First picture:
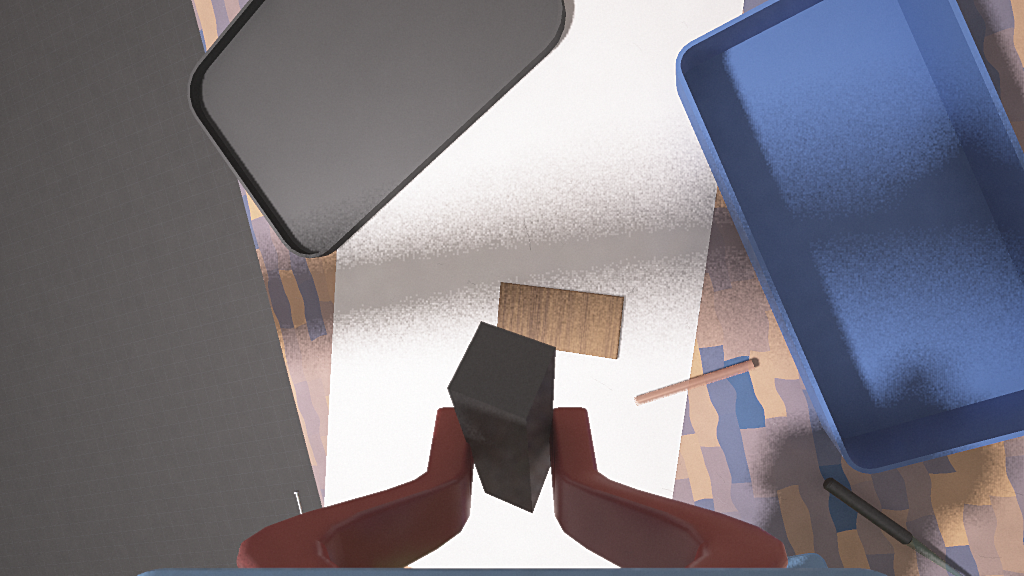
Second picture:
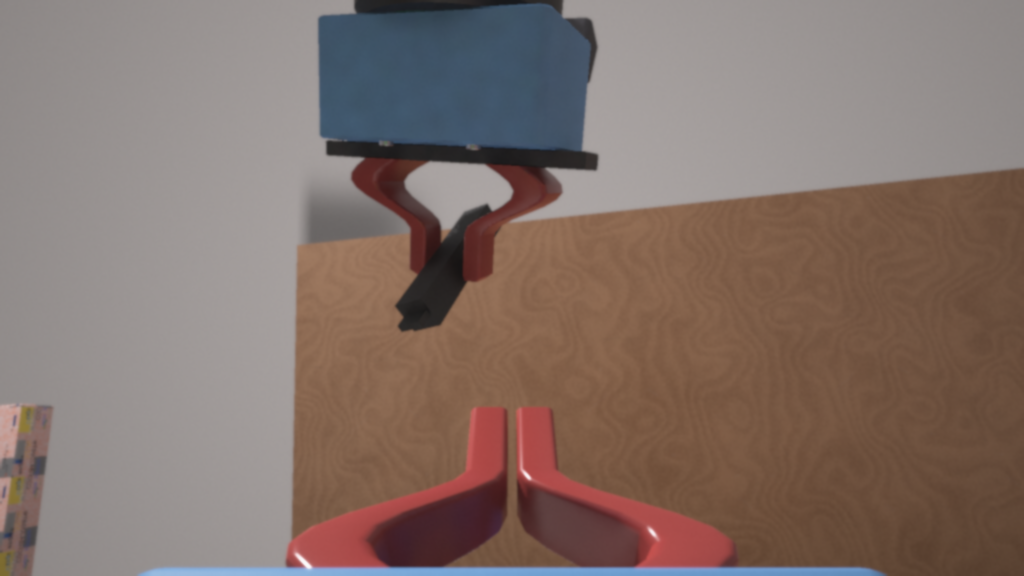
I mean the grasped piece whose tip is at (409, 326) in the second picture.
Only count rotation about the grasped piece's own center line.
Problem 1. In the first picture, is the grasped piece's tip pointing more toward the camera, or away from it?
away

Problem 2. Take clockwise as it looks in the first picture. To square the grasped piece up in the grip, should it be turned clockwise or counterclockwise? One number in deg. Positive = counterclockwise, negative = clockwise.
23

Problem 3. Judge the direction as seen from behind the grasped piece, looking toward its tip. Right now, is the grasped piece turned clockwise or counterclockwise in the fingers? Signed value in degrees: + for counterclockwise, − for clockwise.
-23

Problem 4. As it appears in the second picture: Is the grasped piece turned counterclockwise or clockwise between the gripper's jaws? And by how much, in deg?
23 degrees counterclockwise
